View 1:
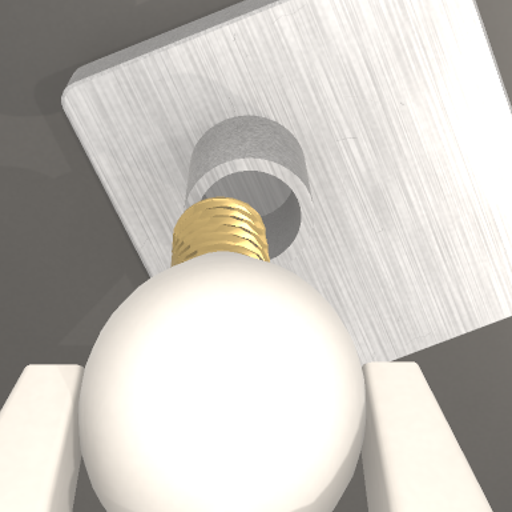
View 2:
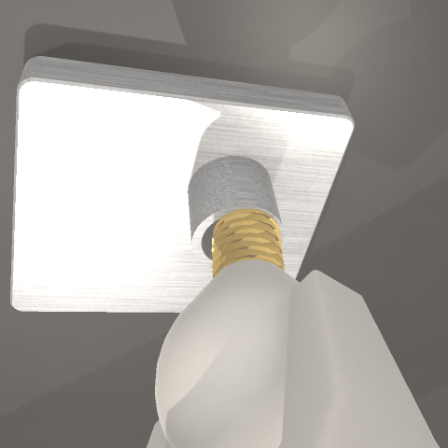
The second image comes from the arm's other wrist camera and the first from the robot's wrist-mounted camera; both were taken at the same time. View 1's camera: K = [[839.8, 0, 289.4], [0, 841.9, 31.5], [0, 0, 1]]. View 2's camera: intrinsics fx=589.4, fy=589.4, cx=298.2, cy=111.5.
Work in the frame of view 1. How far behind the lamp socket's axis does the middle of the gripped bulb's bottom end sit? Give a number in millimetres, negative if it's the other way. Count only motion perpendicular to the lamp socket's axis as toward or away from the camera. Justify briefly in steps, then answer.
View 1: leading end at [219, 235], lamp socket at [249, 218]
View 2: leading end at [245, 231], lamp socket at [238, 240]
Let g be the gap along the axis, d the offset away from view 1's camera, and s the offset to the right in view 1
s ≈ -3.8 mm
In view 1 it looks 1.9 mm out along the axis: 0.48 g + 0.87 d + 0.03 s = 1.9
In view 2 it looks -1.2 mm out along the axis: 0.73 g - 0.46 d + 0.51 s = -1.2
Solving: g = 1.8 mm, d = 1.3 mm
So: +1.3

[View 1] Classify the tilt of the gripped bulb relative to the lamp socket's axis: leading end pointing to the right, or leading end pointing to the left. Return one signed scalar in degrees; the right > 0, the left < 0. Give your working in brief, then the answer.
Leading end at [219, 235]
30 mm back along its center line: [224, 421]
If it were straight, that would be at [213, 403]
The difference has a component of 11.4 px to the right
At about 10.85 px/mm, that's 11.4 / 10.85 = 1.1 mm
Its back end leans asin(1.1 / 30) = 2° that way, so its leading end points to the left
So: -2

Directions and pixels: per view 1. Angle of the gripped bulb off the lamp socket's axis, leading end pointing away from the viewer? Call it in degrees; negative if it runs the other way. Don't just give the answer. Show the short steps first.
Leading end at [219, 235]
30 mm back along its center line: [224, 421]
If it were straight, that would be at [213, 403]
The difference has a component of 18.6 px away from the viewer
At about 9.01 px/mm, that's 18.6 / 9.01 = 2.1 mm
Its back end leans asin(2.1 / 30) = 4° that way, so its leading end points toward the viewer
So: -4
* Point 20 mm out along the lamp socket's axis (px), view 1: [252, 312]
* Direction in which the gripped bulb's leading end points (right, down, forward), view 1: [-0.09, -0.35, 0.93]
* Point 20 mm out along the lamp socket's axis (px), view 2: [253, 335]
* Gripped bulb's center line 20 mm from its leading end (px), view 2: [253, 328]
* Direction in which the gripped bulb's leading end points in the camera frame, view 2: [-0.13, -0.55, 0.82]
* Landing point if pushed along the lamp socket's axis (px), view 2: [244, 224]
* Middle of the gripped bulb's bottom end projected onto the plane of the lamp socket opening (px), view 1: [219, 227]
